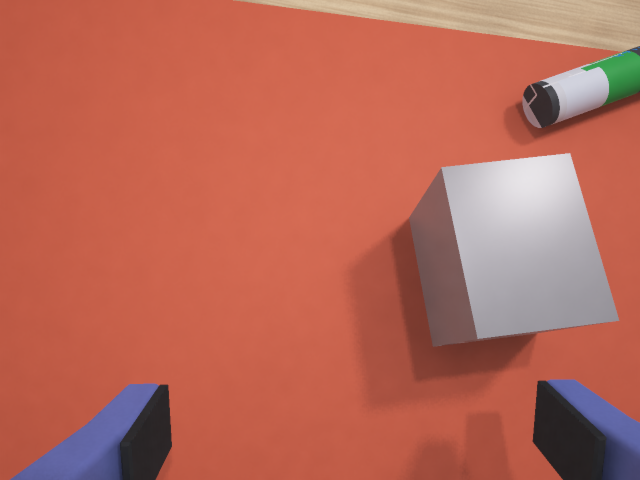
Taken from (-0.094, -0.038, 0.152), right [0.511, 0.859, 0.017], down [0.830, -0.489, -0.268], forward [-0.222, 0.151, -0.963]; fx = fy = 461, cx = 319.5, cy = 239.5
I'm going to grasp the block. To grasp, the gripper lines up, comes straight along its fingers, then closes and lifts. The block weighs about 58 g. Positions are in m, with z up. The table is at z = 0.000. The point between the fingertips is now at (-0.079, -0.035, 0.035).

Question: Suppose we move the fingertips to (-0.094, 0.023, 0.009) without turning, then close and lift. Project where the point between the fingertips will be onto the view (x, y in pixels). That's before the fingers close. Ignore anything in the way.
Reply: (477, 264)

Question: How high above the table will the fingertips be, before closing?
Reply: 0.009 m

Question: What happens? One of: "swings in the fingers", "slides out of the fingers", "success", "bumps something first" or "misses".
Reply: success
